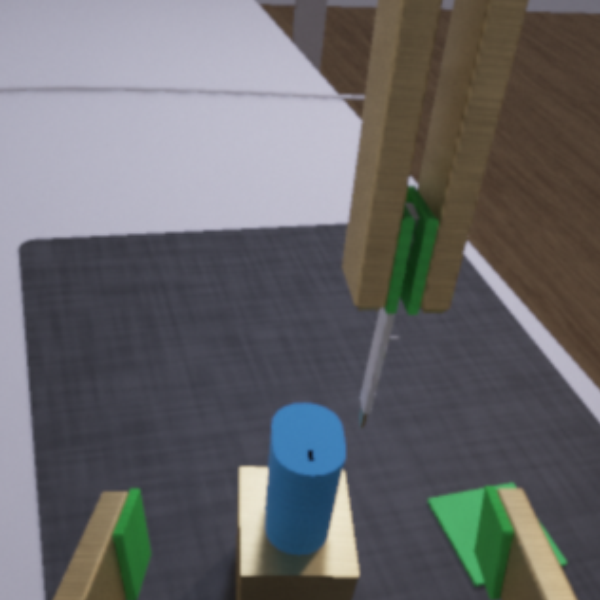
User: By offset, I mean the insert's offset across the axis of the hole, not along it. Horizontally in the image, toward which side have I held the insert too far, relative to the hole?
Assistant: The right.
